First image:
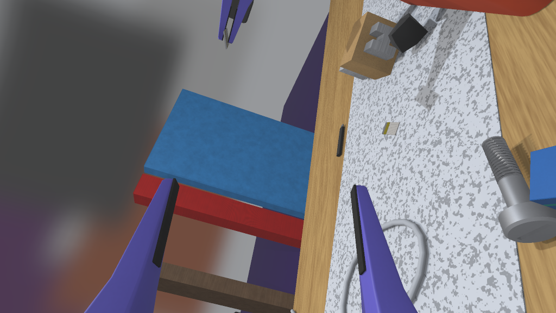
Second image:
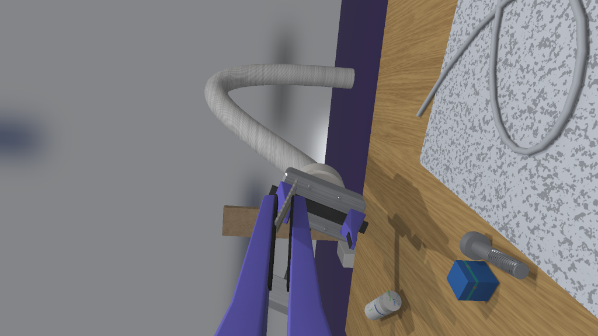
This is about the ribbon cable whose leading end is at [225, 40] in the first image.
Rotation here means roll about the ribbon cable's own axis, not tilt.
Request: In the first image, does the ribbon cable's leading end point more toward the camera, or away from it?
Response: Toward

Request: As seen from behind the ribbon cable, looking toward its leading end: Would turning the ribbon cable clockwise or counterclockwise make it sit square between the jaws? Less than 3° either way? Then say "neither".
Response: Counterclockwise
